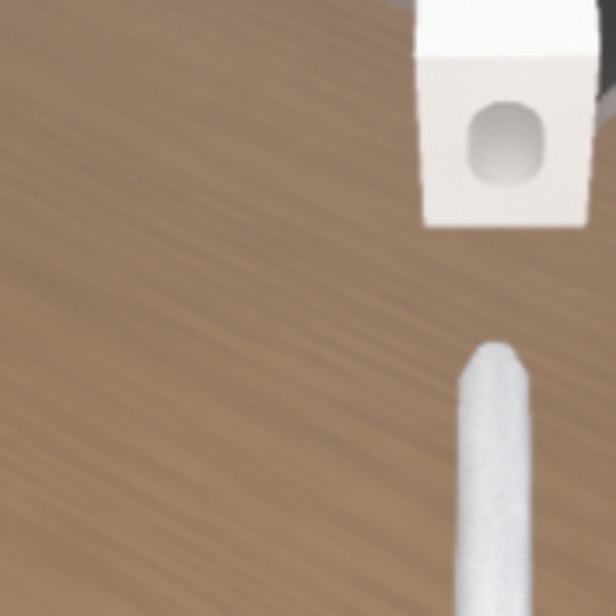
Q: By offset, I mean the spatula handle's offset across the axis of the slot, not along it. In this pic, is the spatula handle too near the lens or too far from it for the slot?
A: Too near
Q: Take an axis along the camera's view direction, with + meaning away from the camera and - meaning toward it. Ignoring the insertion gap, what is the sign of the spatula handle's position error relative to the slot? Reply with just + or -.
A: -
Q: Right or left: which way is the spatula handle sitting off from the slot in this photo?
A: left
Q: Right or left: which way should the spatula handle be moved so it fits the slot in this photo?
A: right
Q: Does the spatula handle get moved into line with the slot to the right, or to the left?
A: right
